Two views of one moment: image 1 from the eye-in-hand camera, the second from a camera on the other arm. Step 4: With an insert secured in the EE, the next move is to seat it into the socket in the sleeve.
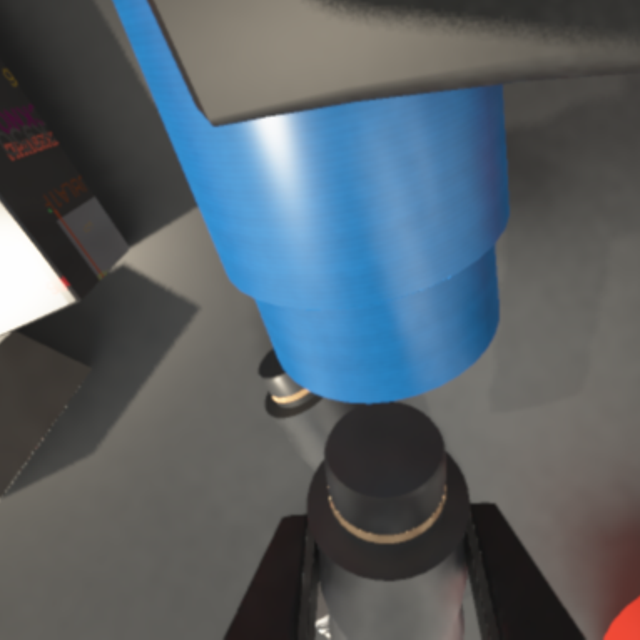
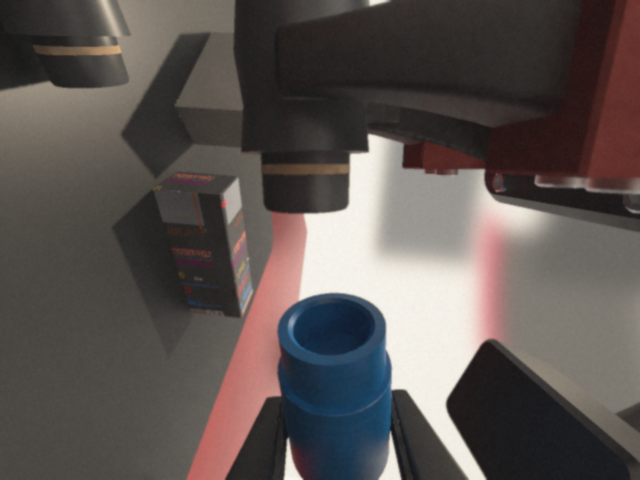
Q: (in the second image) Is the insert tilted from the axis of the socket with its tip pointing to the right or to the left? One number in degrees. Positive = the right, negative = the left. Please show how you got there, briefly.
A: Tip at (306, 207)
30 mm back along its center line: (303, 41)
If it were straight, that would be at (290, 33)
The difference has a component of 12.0 px to the right
At about 5.78 px/mm, that's 12.0 / 5.78 = 2.1 mm
Its back end leans asin(2.1 / 30) = 4° that way, so its tip points to the left
Final answer: -4
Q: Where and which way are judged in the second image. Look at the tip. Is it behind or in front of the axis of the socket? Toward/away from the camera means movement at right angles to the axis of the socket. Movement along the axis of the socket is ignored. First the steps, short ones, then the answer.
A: The second image: tip at (306, 207), socket at (331, 322)
The first image: tip at (384, 444), socket at (384, 312)
Let g be the gap along the axis, d the offset away from the second image's camera, and s the offset to the right in the second image
s ≈ -3.3 mm
In the second image it looks 23.2 mm out along the axis: 0.78 g + 0.63 d + 0.02 s = 23.2
In the first image it looks -4.2 mm across the axis (right is positive): -0.99 d - 0.11 s = -4.2
Solving: g = 26.1 mm, d = 4.6 mm
Final answer: behind
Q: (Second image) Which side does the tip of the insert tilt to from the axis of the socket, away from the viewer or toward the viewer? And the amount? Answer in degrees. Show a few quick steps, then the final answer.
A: If it were straight, the insert would be seen about 74° from end-on
It's seen about 82° from end-on
Its back end leans 82 - 74 = 8° away from the viewer, so its tip points toward the viewer
Final answer: toward, 8°
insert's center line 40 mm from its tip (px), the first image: (394, 601)
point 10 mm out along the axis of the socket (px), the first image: (399, 377)
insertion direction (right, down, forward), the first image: [-0.19, -0.85, -0.49]
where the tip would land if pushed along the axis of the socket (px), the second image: (316, 311)
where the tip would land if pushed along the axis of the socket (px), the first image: (344, 301)
